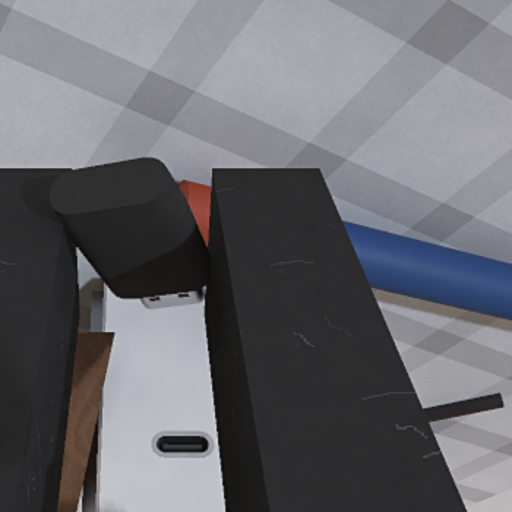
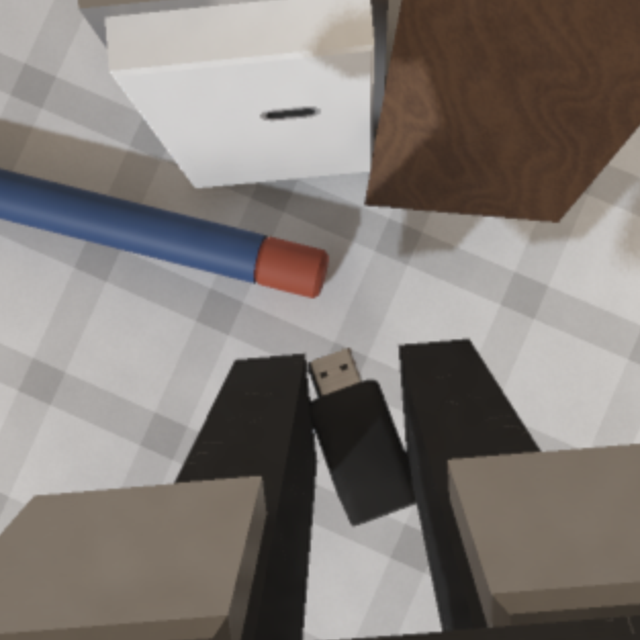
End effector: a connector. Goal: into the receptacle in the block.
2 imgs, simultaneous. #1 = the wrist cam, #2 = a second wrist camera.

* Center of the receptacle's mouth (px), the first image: [182, 444]
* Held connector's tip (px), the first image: [174, 298]
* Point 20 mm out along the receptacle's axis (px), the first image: [188, 386]
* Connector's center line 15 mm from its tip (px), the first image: [144, 247]
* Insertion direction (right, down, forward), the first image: [0.01, 0.58, 0.82]
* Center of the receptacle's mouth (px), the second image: [290, 113]
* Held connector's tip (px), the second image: [328, 355]
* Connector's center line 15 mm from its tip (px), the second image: [357, 436]
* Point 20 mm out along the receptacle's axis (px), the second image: [300, 226]
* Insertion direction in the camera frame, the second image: [-0.09, -0.99, 0.05]
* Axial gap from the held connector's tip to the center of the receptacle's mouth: 42.9 mm
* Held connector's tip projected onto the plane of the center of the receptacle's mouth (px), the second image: [307, 112]
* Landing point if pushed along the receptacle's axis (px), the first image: [165, 444]

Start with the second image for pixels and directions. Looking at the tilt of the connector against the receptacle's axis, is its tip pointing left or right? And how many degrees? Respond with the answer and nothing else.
14° left

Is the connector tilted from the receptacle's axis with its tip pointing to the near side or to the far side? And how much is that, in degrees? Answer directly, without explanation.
14° to the far side

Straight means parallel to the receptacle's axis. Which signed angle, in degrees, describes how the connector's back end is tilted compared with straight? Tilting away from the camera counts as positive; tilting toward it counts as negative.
-14°

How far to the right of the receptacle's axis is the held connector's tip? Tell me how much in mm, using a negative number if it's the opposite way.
+2.9

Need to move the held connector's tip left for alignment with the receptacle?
Yes
